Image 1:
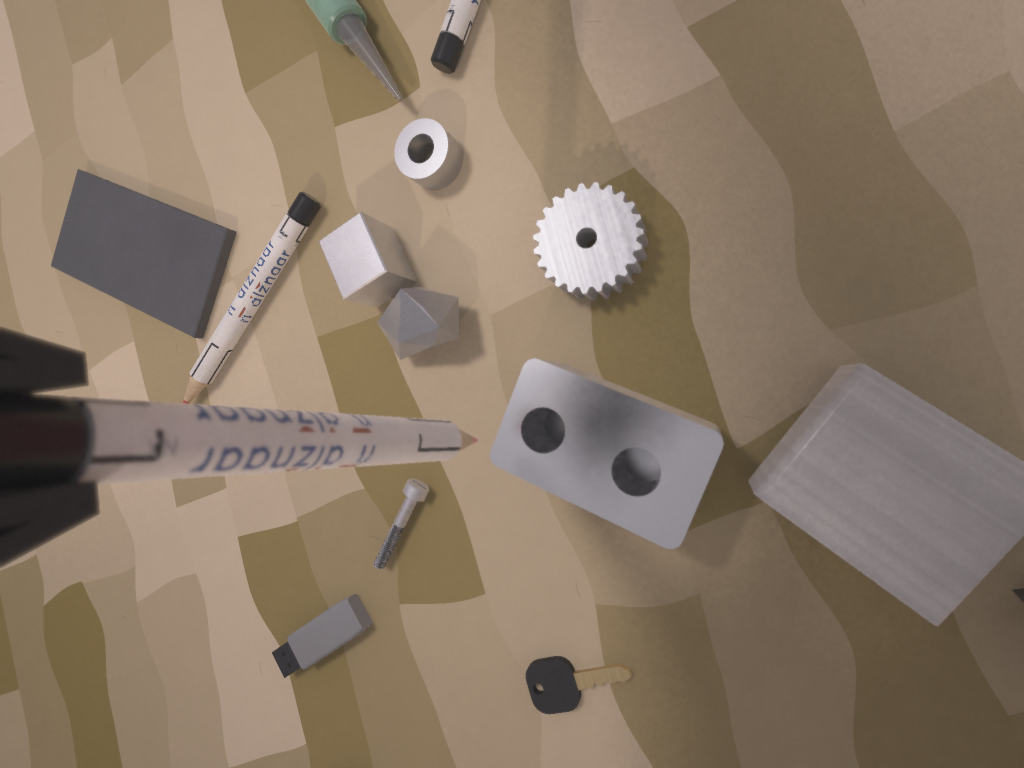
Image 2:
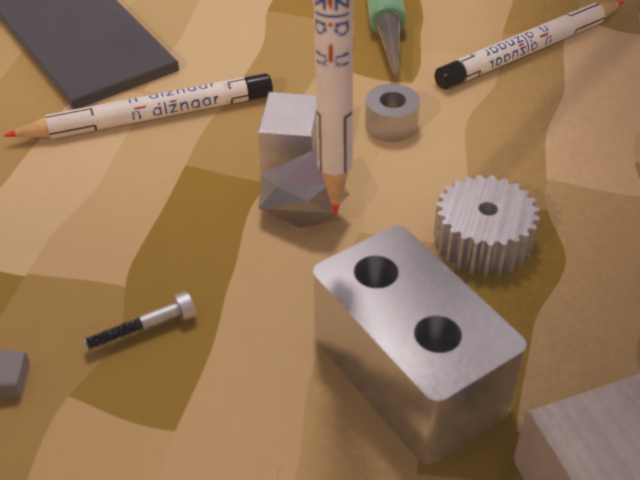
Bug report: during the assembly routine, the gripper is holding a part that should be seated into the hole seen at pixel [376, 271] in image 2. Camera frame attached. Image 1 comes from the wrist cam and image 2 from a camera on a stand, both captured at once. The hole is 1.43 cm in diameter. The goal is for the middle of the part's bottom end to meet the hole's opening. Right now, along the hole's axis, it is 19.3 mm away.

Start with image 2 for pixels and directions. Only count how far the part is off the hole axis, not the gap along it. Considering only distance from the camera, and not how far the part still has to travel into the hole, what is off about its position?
It is too far from the camera

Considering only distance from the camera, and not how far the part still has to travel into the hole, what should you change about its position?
Move it closer to the camera

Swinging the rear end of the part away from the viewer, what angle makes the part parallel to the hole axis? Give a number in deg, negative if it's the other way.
-6

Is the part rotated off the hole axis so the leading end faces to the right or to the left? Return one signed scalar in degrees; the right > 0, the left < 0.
+1

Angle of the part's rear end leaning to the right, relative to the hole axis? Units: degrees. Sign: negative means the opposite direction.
-1
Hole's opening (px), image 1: (542, 430)
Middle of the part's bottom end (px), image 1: (476, 440)
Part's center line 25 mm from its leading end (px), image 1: (429, 440)
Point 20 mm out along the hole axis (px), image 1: (522, 435)
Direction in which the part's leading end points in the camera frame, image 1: [0.40, 0.10, 0.91]
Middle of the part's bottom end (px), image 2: (335, 213)
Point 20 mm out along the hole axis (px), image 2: (378, 226)
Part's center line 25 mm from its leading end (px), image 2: (335, 145)
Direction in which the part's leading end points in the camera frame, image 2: [0.02, 0.78, 0.63]
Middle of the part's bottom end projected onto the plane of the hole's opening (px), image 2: (335, 257)
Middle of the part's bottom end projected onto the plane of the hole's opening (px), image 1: (499, 434)

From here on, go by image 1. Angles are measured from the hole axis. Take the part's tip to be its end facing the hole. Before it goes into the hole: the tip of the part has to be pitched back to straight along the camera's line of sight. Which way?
Away from the lens

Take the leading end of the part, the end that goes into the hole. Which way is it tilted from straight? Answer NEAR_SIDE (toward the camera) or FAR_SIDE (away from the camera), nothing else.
NEAR_SIDE
